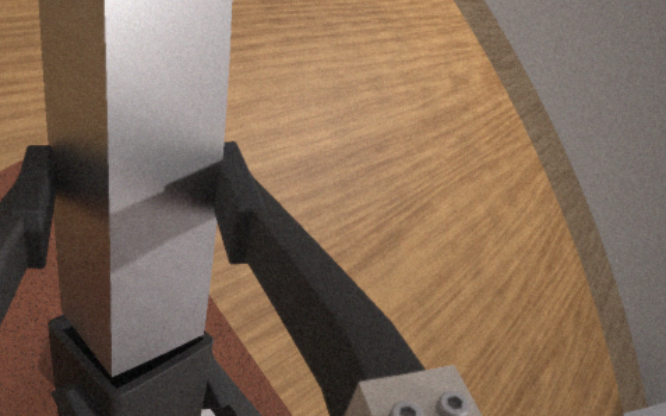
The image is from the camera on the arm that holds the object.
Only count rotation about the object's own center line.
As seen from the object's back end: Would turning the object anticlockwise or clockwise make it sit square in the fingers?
Clockwise
